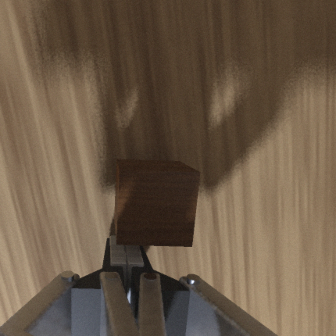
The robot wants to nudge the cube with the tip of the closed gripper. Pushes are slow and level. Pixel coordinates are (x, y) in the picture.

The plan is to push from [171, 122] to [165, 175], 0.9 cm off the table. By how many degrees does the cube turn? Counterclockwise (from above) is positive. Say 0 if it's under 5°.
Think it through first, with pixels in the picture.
In the picture, it goes mostly down.
The center of mass is at [150, 199]. Projected to the push's height, it's at [148, 195].
The push's line passes right of the center of mass.
Pushing down, right of the center of mass, turns it clockwise.
Answer: -7
